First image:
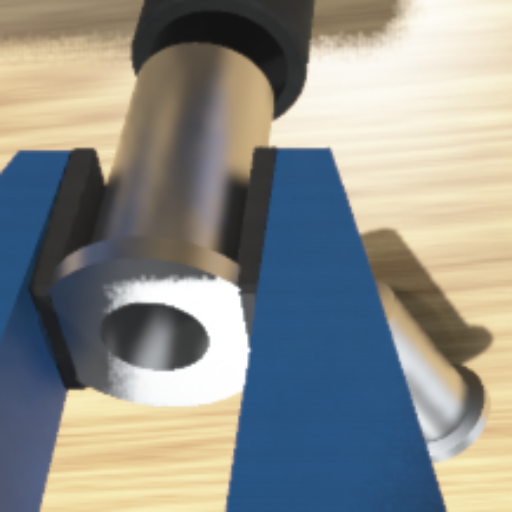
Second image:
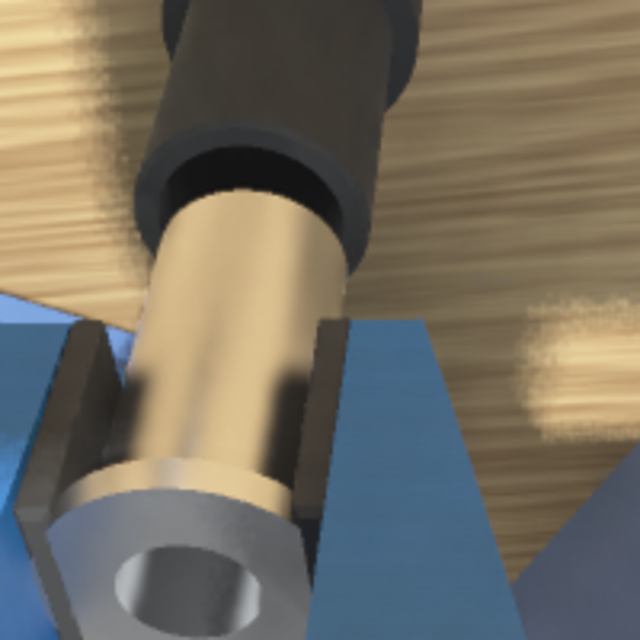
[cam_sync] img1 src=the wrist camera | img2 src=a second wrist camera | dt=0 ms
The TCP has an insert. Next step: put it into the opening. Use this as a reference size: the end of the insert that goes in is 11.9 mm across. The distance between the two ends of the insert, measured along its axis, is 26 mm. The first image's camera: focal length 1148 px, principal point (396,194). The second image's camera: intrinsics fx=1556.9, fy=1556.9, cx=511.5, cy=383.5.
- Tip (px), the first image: (204,99)
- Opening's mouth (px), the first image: (219,67)
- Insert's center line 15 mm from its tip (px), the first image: (179,221)
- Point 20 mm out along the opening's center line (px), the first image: (187,226)
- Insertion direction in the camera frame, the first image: [0.01, -0.69, 0.72]
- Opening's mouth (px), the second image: (251,222)
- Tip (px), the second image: (253,265)
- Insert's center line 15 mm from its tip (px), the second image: (220,434)
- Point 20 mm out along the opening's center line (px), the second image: (206,439)
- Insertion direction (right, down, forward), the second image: [0.01, -0.69, 0.72]
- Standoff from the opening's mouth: 4 mm
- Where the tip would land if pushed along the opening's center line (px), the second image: (262,222)
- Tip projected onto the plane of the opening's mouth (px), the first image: (211,67)
